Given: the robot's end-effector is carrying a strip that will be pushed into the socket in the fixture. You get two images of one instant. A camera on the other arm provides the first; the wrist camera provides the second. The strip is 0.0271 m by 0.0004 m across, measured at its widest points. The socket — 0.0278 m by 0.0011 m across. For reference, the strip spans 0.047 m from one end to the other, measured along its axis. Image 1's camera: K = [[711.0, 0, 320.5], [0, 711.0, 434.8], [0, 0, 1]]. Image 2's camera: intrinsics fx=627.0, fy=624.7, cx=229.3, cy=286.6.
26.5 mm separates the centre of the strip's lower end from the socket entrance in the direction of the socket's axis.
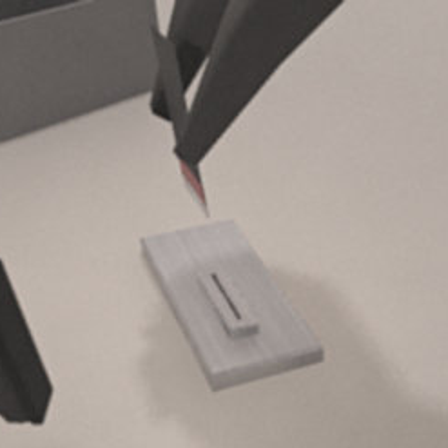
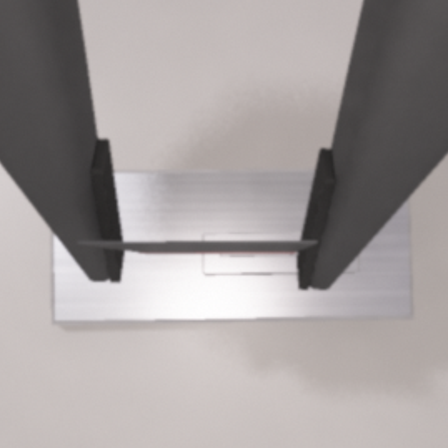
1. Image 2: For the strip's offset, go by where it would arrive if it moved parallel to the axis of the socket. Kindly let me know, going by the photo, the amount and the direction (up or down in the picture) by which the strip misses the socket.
Down, 2.7 mm
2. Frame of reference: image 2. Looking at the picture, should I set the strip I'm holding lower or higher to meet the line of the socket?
higher
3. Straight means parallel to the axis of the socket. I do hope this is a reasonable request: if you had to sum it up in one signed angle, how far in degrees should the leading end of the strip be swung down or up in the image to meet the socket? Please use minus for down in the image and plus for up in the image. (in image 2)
-4°
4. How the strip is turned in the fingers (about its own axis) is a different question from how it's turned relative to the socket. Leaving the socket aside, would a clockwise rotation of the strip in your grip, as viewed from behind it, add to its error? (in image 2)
No
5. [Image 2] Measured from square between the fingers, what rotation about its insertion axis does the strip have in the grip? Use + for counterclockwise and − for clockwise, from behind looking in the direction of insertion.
2°
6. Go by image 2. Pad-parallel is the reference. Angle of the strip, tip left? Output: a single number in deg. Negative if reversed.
-4
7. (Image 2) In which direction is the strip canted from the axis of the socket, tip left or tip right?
Right
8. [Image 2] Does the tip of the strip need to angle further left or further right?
Further left
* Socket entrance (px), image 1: (225, 295)
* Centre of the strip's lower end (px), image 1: (196, 201)
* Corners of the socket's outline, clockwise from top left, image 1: (210, 273), (214, 273), (241, 318), (238, 319)
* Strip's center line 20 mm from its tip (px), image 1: (182, 136)
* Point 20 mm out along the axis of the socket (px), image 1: (220, 240)
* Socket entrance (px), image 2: (281, 252)
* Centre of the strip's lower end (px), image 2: (220, 253)
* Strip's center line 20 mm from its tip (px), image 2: (212, 249)
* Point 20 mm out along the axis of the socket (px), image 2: (292, 243)
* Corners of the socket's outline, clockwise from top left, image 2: (221, 251), (340, 249), (340, 254), (221, 255)
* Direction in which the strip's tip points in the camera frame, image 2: [0.04, -0.03, 1.00]
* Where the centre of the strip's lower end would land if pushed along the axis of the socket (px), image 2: (218, 264)
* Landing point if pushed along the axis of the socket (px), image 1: (205, 274)
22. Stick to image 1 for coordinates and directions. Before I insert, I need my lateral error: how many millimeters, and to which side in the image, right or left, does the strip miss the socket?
6.0 mm, left
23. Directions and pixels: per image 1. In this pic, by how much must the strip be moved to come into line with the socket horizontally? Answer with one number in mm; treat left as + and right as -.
-6.0 mm
